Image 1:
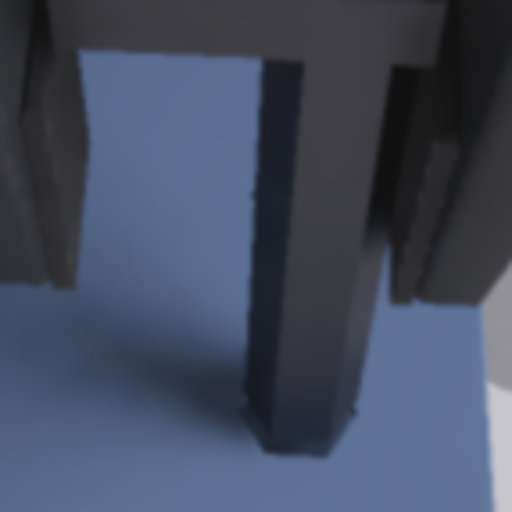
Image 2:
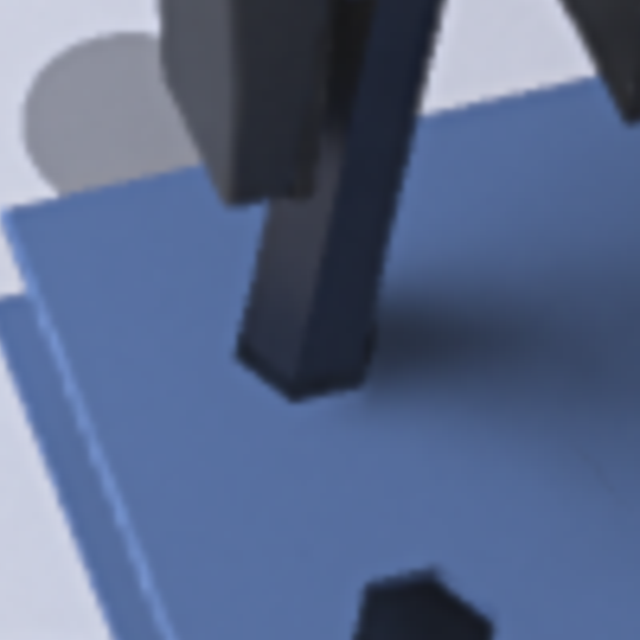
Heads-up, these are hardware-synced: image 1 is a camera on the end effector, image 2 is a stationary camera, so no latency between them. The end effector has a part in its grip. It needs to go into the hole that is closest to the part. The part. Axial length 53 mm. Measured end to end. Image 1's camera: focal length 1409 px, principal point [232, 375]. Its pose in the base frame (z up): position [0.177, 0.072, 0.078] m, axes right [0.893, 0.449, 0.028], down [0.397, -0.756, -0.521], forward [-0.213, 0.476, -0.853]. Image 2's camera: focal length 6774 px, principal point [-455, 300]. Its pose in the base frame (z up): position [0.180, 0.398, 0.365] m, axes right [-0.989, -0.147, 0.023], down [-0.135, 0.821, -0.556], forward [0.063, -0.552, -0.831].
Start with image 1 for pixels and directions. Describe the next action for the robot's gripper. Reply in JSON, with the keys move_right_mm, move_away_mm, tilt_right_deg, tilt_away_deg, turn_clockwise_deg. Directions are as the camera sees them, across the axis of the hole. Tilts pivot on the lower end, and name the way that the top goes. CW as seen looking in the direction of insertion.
{"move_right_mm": -0.2, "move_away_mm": 0.1, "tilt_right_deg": 0, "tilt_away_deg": 0, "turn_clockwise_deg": 0}
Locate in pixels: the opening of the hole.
[296, 409]
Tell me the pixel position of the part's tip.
[300, 401]
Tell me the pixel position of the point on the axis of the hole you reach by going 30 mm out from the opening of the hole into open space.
[325, 194]
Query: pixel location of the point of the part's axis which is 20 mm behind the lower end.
[316, 266]
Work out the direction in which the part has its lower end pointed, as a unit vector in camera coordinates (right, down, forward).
[-0.02, 0.52, 0.85]
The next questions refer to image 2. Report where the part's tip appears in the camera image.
[305, 327]
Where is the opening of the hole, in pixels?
[305, 341]
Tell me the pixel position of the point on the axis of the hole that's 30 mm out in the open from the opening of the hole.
[358, 92]
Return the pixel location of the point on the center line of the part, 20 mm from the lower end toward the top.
[342, 162]
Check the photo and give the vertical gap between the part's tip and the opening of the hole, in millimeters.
1.7
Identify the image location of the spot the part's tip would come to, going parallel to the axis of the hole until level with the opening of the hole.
[302, 340]
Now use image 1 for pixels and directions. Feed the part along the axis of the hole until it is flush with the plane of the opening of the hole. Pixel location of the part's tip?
[299, 410]
